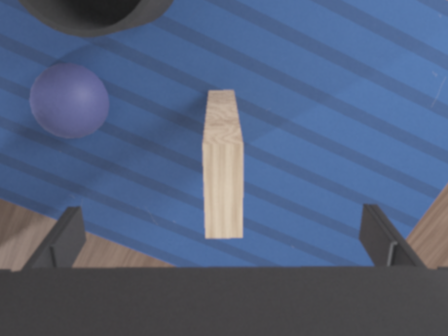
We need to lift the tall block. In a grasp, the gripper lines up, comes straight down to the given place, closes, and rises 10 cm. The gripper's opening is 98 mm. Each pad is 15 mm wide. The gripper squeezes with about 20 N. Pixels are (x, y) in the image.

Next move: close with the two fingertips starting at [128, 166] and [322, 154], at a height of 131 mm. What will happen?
The fingers miss it, and close on air.
